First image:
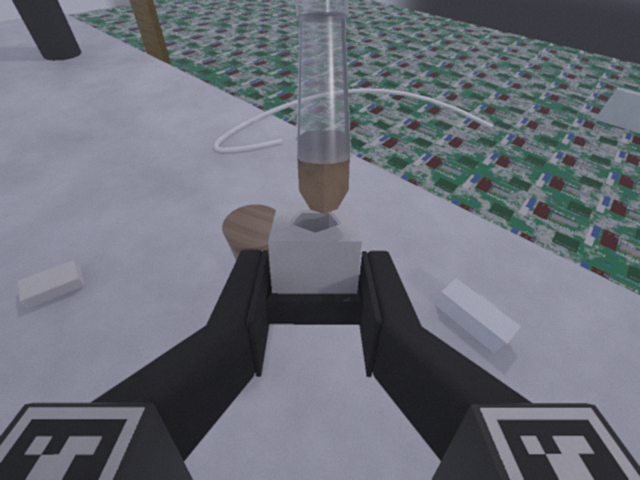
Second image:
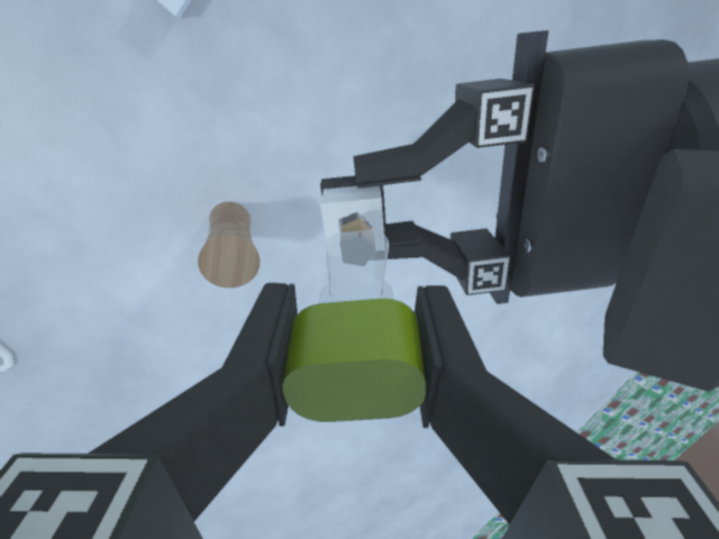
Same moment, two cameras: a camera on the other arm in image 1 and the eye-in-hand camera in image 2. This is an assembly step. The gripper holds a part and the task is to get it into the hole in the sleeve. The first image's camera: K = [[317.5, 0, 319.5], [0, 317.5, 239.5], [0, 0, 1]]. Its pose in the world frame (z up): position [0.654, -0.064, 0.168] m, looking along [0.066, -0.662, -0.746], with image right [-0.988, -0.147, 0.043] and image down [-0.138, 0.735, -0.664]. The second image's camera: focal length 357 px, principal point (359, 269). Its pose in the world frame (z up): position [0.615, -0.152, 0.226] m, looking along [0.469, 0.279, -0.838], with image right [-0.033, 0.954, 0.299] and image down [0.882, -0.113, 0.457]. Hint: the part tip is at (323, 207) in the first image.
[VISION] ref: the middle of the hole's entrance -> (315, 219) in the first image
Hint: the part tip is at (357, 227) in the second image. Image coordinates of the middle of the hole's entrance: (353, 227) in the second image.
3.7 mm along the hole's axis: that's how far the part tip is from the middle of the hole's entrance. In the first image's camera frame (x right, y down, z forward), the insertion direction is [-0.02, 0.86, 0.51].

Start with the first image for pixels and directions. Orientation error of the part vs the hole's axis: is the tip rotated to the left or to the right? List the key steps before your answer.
Tip at (323, 207)
30 mm back along its center line: (322, 57)
If it were straight, that would be at (327, 57)
The difference has a component of 5.0 px to the left
At about 5.5 px/mm, that's 5.0 / 5.5 = 0.9 mm
Its back end leans asin(0.9 / 30) = 2° that way, so its tip points to the right
So: right
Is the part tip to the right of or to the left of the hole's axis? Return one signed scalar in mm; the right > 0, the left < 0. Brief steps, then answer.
Tip at (323, 207), hole at (315, 219)
Gap along the axis ≈ 3.7 mm
Pushed straight in, it lands at (323, 222)
Its miss has a component of 8.2 px to the right
Scale that way ≈ 4.21 px/mm
Offset = 8.2 / 4.21 = 1.9 mm
So: +1.9
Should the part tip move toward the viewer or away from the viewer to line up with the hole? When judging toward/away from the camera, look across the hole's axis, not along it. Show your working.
The first image: tip at (323, 207), hole at (315, 219)
The second image: tip at (357, 227), hole at (353, 227)
Let g be the gap along the axis, d the offset away from the first image's camera, and s the offset to the right in the first image
s ≈ 1.9 mm
In the first image it looks 2.7 mm out along the axis: 0.89 g + 0.45 d - 0.01 s = 2.7
In the second image it looks 1.1 mm across the axis (right is positive): -0.99 d - 0.14 s = 1.1
Solving: g = 3.8 mm, d = -1.4 mm
So: away
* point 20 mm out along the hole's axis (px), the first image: (316, 133)
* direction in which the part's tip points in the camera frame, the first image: [0.02, 0.86, 0.51]
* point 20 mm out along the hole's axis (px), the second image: (352, 256)
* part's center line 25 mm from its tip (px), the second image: (356, 268)
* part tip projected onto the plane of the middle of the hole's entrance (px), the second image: (357, 222)
